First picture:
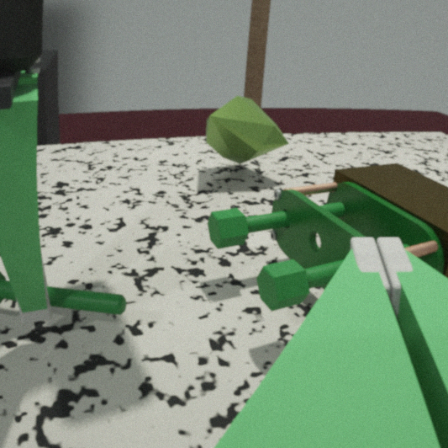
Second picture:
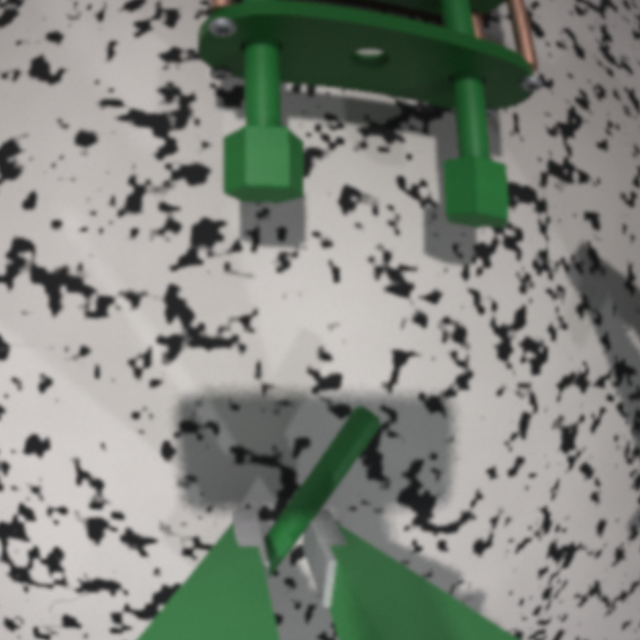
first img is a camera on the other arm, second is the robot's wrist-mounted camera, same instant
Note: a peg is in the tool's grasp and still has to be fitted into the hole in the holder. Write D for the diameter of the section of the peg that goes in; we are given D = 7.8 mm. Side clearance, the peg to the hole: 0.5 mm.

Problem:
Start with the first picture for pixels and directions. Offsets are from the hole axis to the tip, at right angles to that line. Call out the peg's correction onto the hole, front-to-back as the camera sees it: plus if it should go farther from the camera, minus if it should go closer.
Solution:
-2.8 mm
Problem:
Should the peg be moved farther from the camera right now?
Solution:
No
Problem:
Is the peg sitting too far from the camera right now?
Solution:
Yes
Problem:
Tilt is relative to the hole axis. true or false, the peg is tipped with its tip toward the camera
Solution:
true
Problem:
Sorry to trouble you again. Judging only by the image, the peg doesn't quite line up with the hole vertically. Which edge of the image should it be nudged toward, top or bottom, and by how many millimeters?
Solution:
Top, 10.1 mm
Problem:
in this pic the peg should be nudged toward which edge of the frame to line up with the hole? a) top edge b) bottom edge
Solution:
a
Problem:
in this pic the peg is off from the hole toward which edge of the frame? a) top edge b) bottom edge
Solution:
b
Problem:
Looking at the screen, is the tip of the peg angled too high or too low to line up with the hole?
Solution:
Too low
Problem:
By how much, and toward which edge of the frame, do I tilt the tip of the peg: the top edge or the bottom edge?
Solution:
15° toward the top edge
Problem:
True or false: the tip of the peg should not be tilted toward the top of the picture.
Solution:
False
